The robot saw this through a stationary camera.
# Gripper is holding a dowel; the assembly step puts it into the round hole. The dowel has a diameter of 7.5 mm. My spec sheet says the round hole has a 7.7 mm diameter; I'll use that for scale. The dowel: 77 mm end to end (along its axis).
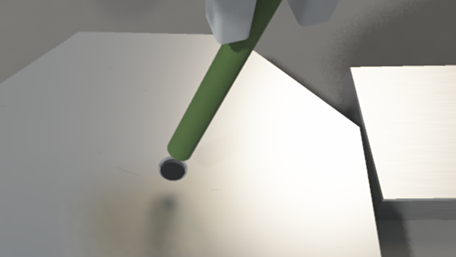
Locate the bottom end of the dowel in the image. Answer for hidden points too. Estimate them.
[178, 152]

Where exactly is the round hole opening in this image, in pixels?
[172, 168]

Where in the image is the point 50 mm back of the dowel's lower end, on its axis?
[247, 29]

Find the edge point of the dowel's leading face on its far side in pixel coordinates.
[178, 145]

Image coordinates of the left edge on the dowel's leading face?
[169, 150]

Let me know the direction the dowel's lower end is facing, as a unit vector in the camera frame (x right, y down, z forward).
[-0.26, 0.66, 0.71]

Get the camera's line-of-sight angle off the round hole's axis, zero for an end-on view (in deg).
32°

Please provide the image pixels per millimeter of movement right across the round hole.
3.3

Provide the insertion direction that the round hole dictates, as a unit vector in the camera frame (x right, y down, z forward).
[0.05, 0.62, 0.78]

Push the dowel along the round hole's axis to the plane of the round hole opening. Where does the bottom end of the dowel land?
[176, 176]

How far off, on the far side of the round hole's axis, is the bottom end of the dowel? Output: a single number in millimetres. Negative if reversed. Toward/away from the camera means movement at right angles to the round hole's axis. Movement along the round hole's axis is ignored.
-2.8

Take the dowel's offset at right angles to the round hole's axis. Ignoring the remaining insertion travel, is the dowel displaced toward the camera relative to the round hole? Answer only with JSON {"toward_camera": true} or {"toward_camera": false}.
{"toward_camera": true}

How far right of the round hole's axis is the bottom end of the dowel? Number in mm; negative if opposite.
+1.3

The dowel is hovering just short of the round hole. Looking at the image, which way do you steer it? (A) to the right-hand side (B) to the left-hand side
B

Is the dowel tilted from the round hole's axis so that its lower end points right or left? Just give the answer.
left

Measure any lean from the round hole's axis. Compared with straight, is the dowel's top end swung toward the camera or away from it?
The top end is swung away from the camera.

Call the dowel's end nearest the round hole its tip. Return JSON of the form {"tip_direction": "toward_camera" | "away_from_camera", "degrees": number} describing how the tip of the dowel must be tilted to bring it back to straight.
{"tip_direction": "away_from_camera", "degrees": 7}

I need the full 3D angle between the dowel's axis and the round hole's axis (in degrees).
18°
